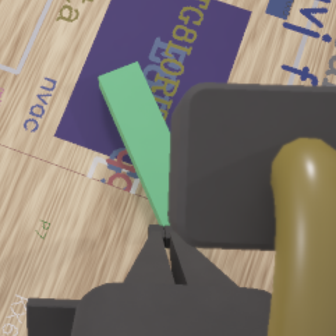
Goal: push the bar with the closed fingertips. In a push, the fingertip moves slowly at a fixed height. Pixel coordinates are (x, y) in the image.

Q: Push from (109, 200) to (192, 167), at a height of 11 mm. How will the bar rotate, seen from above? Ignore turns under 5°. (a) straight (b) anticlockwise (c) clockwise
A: b
